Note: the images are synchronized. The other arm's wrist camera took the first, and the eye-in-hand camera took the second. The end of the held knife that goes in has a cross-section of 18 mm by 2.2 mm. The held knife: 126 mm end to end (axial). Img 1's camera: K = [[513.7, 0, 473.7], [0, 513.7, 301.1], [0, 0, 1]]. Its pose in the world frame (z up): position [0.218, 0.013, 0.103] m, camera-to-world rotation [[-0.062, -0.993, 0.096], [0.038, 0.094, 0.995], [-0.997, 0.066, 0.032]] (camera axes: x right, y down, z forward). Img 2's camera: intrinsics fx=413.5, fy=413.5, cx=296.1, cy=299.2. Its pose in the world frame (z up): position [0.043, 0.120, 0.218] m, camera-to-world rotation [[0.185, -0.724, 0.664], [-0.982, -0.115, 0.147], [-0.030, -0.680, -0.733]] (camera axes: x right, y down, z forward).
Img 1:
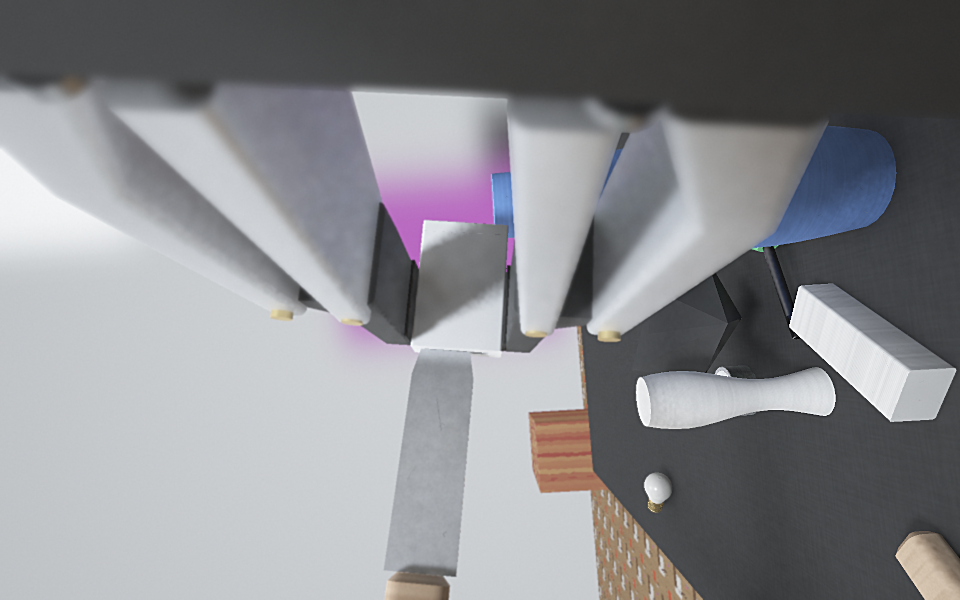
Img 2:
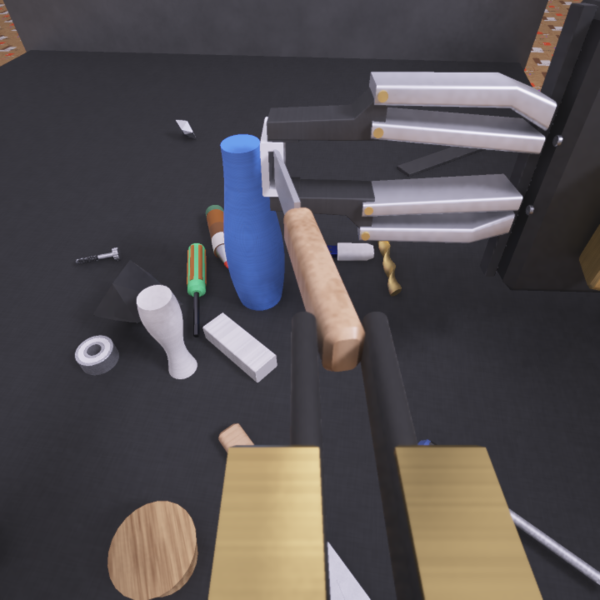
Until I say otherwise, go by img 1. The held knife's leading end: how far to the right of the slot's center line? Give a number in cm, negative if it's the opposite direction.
-0.34
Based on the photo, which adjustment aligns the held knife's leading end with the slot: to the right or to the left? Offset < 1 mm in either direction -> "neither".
Right
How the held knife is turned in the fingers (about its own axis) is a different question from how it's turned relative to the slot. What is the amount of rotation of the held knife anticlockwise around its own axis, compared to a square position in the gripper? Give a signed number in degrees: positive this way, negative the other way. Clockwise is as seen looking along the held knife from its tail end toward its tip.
0.1
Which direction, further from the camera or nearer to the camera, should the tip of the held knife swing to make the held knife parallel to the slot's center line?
Nearer
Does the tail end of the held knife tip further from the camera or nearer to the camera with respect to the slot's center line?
Nearer
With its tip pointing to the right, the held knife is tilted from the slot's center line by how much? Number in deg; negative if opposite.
1.4
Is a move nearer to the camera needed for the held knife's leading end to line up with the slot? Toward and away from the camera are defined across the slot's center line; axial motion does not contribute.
No
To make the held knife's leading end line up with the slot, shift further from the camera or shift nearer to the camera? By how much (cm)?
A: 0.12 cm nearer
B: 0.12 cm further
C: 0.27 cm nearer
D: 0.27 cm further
B
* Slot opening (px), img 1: [456, 351]
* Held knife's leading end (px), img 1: [445, 351]
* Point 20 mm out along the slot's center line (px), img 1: [451, 419]
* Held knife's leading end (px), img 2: [275, 164]
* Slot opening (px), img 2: [272, 171]
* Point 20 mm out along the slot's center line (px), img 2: [270, 189]
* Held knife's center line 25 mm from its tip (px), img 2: [283, 186]
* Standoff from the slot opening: 0.03 cm
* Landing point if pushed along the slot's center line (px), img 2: [275, 164]
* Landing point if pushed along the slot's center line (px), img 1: [445, 350]
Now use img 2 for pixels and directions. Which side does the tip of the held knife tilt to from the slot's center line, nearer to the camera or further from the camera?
Further
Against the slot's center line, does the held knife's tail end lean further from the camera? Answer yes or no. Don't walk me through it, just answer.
No
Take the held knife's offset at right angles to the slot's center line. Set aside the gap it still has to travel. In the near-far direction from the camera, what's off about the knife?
It's too near the camera.
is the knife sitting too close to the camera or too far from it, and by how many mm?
too close to the camera, 3.4 mm
